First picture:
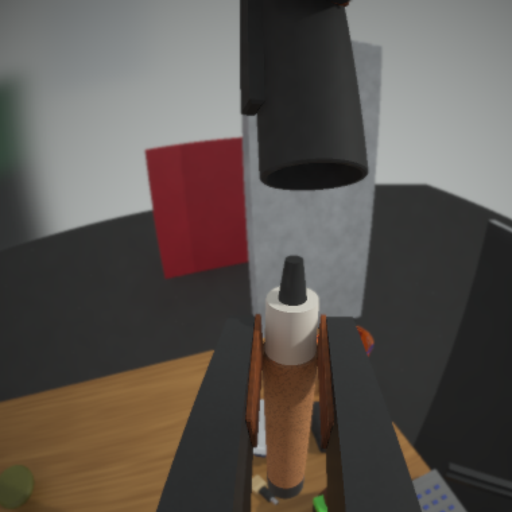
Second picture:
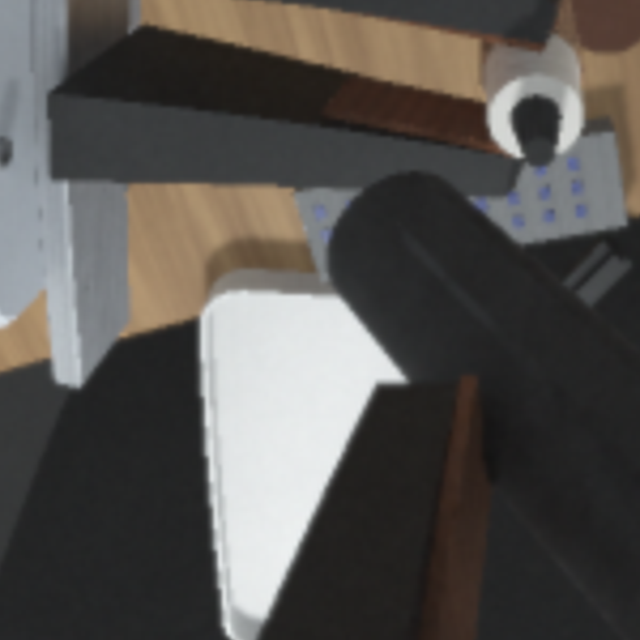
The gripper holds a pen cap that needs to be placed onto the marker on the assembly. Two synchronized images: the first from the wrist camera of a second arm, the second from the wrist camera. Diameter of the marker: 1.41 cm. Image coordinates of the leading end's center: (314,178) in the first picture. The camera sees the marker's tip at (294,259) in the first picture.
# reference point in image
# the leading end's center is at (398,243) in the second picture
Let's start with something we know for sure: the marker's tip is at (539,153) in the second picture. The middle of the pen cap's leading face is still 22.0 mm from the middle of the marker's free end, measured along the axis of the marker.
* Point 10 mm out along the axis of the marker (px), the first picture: (296,217)
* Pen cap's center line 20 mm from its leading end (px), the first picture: (305,73)
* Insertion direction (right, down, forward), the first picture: [-0.04, 0.81, 0.59]
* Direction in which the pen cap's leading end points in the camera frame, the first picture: [0.06, 0.99, 0.14]
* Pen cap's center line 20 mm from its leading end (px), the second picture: (487,336)
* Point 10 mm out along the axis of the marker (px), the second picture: (543,191)
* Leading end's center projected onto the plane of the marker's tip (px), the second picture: (409,151)
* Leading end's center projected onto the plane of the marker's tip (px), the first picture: (306,296)
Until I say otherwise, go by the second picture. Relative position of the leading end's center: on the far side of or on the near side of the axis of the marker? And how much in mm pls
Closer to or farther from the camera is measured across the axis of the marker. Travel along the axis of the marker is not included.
0.2 mm to the near side
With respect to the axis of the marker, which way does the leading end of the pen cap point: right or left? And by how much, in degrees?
28° left
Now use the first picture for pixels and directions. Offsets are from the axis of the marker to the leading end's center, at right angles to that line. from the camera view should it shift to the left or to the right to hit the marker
to the left
